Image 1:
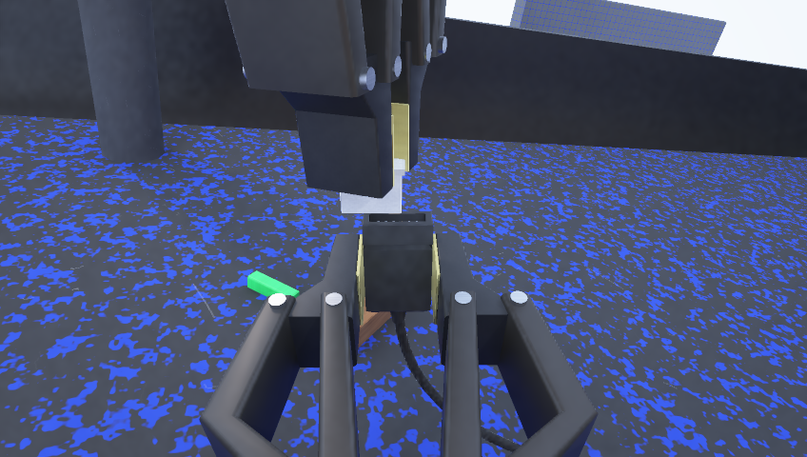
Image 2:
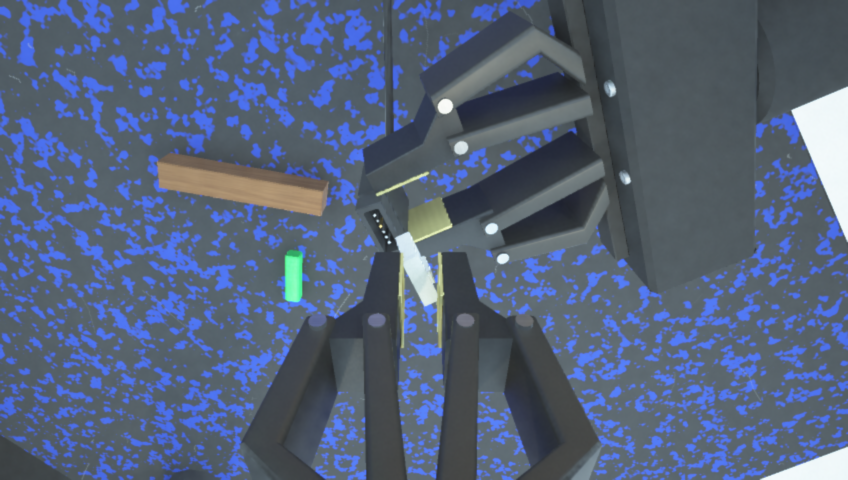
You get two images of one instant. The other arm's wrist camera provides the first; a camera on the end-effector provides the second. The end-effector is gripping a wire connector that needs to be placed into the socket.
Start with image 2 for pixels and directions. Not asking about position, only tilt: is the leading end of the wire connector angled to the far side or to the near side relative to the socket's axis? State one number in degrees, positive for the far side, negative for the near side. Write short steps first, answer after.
Leading end at [411, 254]
10 mm back along its center line: [417, 270]
If it were straight, that would be at [411, 273]
The difference has a component of 2.4 px to the near side
At about 2.34 px/mm, that's 2.4 / 2.34 = 1.0 mm
Its back end leans asin(1.0 / 10) = 6° that way, so its leading end points to the far side
So: 6

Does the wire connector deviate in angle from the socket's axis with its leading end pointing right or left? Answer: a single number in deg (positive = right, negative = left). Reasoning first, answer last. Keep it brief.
Leading end at [411, 254]
10 mm back along its center line: [417, 270]
If it were straight, that would be at [411, 273]
The difference has a component of 6.0 px right
At about 3.08 px/mm, that's 6.0 / 3.08 = 1.9 mm
Its back end leans asin(1.9 / 10) = 11° that way, so its leading end points left
So: -11

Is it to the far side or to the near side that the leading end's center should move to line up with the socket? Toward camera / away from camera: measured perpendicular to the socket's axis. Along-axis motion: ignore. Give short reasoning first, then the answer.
Image 2: leading end at [411, 254], socket at [381, 231]
Image 1: leading end at [371, 208], socket at [397, 217]
Let g be the gap along the axis, d the offset away from image 2's camera, and s the offset to the right in image 2
s ≈ 10.8 mm
In image 2 it looks 6.6 mm out along the axis: 0.59 g + 0.8 d - 0.04 s = 6.6
In image 1 it looks 2.7 mm out along the axis: 0.89 g + 0.2 d - 0.41 s = 2.7
Solving: g = 7.2 mm, d = 3.5 mm
So: Near side

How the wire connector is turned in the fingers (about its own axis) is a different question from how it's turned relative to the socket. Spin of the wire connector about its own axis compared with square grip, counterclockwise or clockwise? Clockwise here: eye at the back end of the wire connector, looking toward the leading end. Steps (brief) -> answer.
Across its leading end, its midline runs from [405, 257] to [418, 251]
Square in the fingers, that would run from [404, 255] to [419, 253]
So it's rolled about 22° counterclockwise
So: Counterclockwise

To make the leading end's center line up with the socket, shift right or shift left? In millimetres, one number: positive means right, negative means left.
-10.8
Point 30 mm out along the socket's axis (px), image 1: [397, 127]
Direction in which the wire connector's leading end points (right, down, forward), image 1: [-0.01, 0.75, 0.66]
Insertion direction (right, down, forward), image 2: [-0.01, -0.60, 0.80]
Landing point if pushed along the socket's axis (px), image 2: [412, 241]
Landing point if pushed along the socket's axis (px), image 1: [372, 229]
